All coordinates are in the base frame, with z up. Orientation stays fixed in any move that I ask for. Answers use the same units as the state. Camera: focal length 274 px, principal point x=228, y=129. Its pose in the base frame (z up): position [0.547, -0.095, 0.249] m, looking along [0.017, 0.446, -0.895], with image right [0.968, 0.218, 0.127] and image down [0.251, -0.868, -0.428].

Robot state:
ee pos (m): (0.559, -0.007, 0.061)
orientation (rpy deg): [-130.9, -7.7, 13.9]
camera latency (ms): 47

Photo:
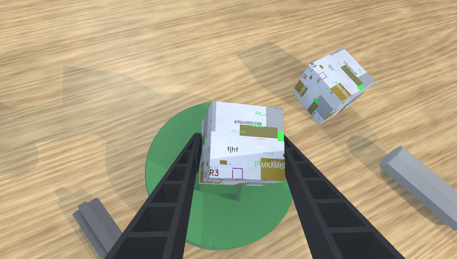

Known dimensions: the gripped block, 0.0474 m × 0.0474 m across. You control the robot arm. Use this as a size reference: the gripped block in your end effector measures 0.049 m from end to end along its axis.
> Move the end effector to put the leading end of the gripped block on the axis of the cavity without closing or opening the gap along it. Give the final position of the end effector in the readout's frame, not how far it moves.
(0.551, -0.013, 0.061)
